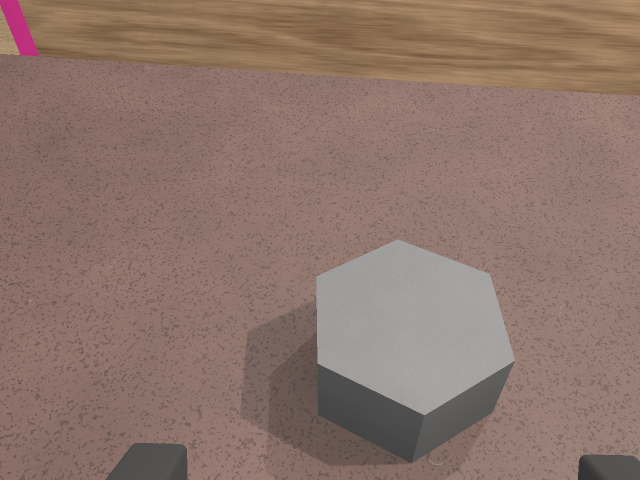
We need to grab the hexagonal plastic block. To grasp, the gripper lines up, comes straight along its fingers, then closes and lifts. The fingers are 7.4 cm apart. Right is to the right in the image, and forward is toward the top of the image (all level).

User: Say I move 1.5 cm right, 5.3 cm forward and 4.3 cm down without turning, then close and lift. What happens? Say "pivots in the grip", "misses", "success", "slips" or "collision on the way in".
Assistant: success

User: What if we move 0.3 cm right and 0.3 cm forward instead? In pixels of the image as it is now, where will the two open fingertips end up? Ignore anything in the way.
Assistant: (204, 451) and (586, 461)

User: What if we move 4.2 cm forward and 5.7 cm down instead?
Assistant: (240, 409) and (476, 415)

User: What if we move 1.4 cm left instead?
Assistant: (115, 466) and (503, 476)

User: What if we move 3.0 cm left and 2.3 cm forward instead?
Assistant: (69, 364) and (407, 372)

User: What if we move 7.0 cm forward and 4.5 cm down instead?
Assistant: (243, 313) and (467, 317)

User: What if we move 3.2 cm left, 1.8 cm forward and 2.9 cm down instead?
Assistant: (89, 445) and (385, 453)
